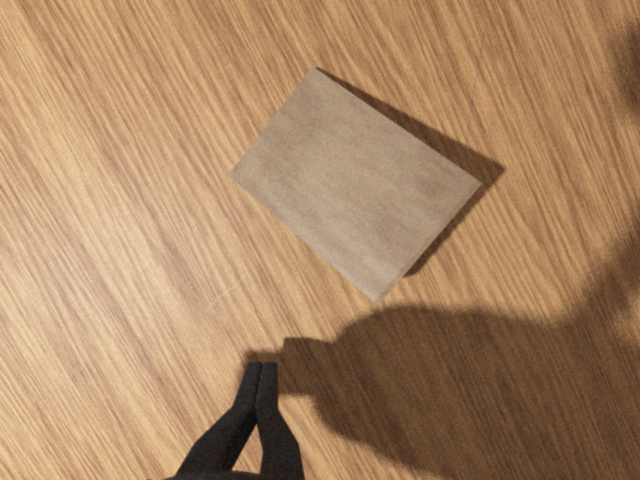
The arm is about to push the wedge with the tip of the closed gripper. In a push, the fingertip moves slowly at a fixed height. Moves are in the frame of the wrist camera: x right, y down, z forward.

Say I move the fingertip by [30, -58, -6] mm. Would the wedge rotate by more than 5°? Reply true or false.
false
